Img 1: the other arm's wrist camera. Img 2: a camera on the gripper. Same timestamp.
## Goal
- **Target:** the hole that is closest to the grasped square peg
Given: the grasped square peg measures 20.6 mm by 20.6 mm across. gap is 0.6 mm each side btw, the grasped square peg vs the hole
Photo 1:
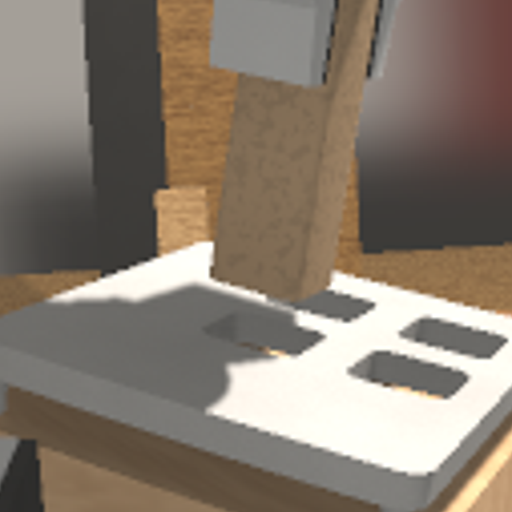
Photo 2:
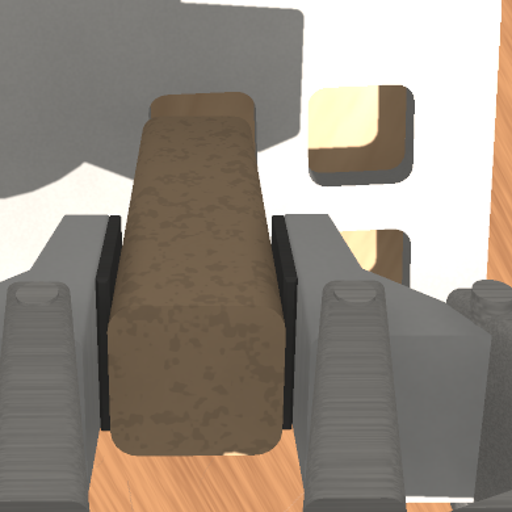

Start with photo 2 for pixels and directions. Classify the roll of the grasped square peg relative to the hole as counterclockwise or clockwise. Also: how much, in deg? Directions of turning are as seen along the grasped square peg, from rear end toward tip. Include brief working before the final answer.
Across its tip, its midline runs from (142, 167) to (250, 167)
Matched to the hole, that would run from (142, 169) to (250, 164)
So it's rolled about 3° clockwise
Answer: 3 degrees clockwise
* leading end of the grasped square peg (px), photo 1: (270, 281)
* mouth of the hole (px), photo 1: (265, 333)
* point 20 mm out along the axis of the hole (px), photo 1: (279, 241)
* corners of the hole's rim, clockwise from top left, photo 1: (195, 331), (240, 309), (331, 335), (292, 359)
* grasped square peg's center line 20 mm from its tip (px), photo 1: (285, 186)
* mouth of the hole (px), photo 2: (203, 143)
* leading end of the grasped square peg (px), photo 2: (196, 167)
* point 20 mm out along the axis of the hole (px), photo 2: (204, 185)
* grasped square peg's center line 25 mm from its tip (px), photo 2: (196, 228)
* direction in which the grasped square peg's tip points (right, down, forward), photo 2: [-0.02, -0.27, 0.96]
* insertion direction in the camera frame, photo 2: [-0.02, -0.28, 0.96]
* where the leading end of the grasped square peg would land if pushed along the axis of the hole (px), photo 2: (196, 144)
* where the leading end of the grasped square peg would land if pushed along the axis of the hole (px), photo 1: (262, 335)
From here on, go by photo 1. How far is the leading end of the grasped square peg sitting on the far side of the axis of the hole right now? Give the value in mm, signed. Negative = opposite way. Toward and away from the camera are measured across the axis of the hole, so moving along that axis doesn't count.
-1.3
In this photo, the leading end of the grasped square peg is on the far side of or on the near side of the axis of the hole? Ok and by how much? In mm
1.3 mm to the near side
